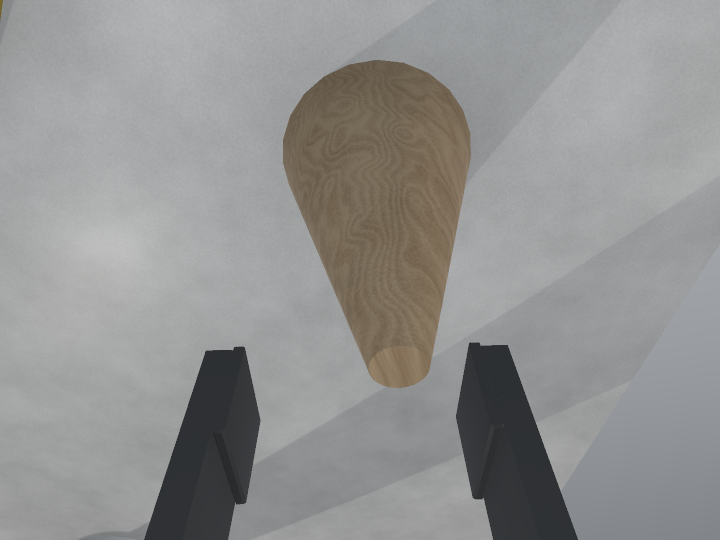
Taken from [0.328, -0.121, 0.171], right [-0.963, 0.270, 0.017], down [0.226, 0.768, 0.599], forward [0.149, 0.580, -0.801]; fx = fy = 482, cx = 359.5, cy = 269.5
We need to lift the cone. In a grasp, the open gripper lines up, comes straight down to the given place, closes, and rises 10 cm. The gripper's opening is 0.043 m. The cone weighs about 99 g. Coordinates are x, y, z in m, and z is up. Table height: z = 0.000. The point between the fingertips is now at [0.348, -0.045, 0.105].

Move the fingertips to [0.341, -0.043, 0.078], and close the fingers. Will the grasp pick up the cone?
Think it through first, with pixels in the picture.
Open fingertips: [300, 301] and [470, 298]
Their height above the table: 0.078 m
Way in: clear.
The fingers overlap it by 0.025 m from their tips.
Width at the pads: 0.026 m
Once gripped, the pads press on it about 15° from head-on.
Weight: about 99 g
Center of mass: [381, 199], 0.002 m horizontally from the middle of where it's gripped
The pads can hold that.
Answer: Yes

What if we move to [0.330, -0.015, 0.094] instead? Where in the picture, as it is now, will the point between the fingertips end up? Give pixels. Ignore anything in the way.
[459, 407]

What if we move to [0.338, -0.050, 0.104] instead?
[400, 355]

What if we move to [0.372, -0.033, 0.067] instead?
[288, 324]

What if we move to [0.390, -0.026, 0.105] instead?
[214, 465]

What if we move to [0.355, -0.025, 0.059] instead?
[351, 311]

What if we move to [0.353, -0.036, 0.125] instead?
[351, 502]

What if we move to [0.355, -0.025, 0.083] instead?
[355, 369]

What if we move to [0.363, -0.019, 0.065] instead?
[334, 342]
